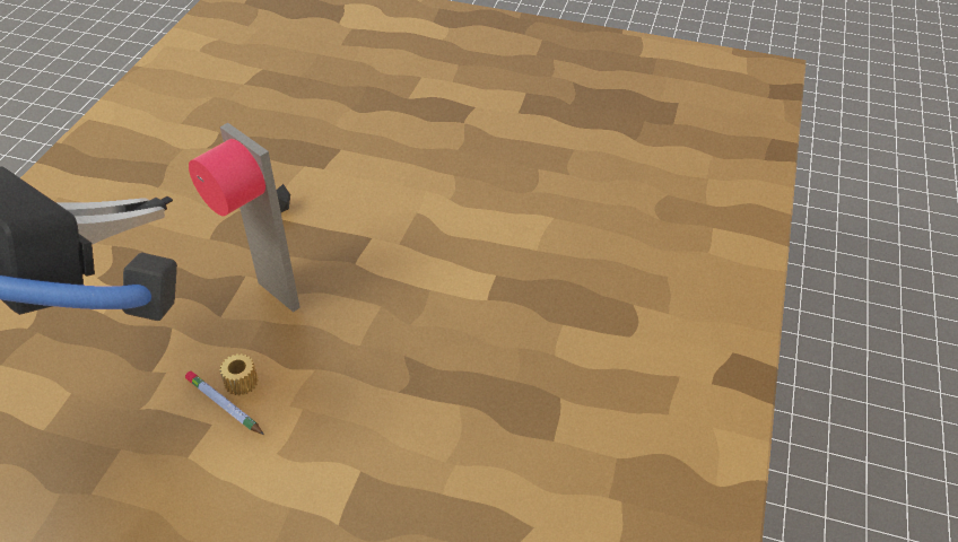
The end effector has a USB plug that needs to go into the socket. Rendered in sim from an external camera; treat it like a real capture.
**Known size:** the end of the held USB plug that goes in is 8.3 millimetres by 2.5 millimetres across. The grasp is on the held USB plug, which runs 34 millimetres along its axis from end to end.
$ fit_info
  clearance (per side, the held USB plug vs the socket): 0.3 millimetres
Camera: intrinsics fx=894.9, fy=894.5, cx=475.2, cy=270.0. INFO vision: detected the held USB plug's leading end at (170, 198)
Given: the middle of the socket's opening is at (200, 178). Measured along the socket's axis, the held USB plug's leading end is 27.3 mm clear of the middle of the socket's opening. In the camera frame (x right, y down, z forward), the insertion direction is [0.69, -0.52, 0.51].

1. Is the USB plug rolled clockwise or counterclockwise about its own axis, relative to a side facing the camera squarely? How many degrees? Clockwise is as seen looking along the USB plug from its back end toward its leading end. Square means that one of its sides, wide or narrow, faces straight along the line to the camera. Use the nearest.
Can't tell exactly from this view: probably between 47° clockwise and 2° clockwise. I'd look again from closer, or from another side.
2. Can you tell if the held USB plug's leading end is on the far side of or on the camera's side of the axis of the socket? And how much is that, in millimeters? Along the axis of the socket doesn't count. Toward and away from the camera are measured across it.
Hard to tell from this view: probably between 9 mm to the camera's side and 2 mm to the far side. A closer look or another angle would help.
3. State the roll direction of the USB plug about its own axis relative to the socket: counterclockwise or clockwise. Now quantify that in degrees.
Can't tell exactly from this view: somewhere between 18° clockwise and 27° counterclockwise. I'd look again from closer, or from another side.
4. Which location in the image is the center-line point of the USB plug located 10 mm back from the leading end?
(158, 205)
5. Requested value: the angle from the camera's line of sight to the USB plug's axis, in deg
73°
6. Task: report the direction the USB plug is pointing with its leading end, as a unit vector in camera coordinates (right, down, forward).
[0.69, -0.52, 0.51]
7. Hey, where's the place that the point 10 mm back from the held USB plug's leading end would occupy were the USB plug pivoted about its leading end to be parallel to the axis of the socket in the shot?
(158, 205)
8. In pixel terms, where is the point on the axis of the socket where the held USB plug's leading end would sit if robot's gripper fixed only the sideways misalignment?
(168, 196)
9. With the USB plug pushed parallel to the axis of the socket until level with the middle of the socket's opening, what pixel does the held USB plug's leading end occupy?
(201, 180)
